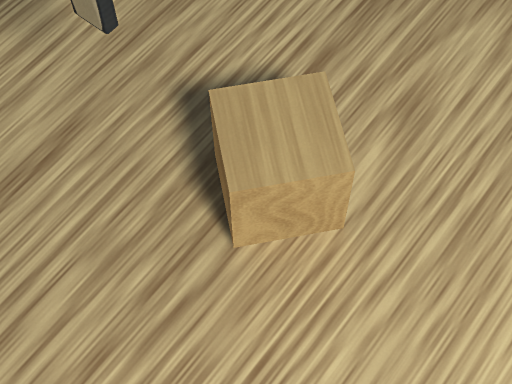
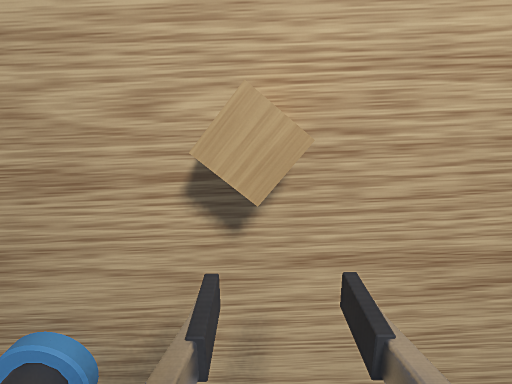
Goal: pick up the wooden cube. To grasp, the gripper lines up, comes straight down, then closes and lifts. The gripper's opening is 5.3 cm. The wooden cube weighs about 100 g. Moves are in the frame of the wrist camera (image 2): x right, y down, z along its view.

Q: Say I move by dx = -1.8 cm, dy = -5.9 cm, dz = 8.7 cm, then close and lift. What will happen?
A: A finger hits the wooden cube on the way in.
